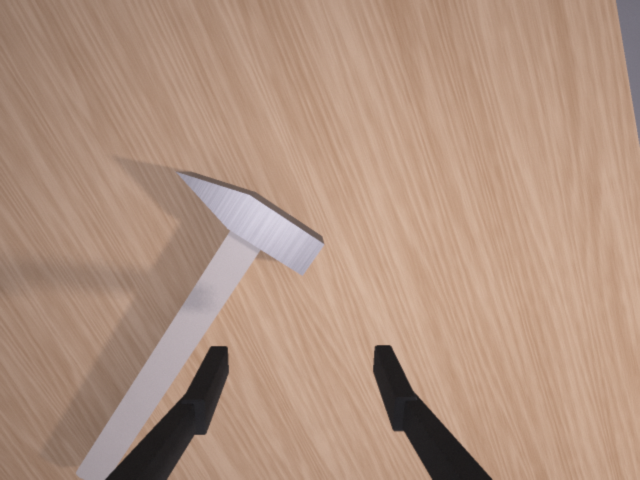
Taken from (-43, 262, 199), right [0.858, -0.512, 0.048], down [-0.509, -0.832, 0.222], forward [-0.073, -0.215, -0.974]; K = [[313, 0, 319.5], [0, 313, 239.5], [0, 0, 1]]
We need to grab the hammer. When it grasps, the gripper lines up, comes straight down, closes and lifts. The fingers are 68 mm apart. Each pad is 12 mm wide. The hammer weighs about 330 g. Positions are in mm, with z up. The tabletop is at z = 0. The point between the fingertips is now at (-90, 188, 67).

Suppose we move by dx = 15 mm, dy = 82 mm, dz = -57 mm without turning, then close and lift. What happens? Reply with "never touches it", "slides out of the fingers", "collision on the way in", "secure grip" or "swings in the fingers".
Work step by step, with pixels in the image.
Open fingertips: (192, 183) and (309, 186)
Their height above the table: 10 mm
Way in: a finger hits the hammer at (183, 174).
Answer: collision on the way in
